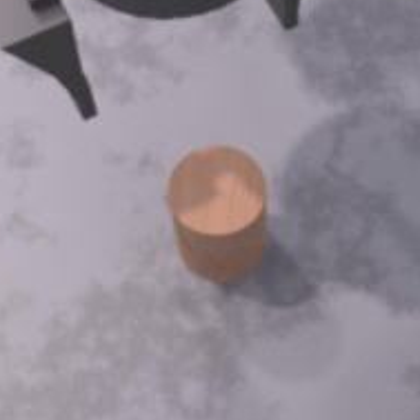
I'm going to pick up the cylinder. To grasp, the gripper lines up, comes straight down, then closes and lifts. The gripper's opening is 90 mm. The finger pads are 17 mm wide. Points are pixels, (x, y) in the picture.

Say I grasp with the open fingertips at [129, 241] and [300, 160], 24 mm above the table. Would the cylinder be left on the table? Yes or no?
No
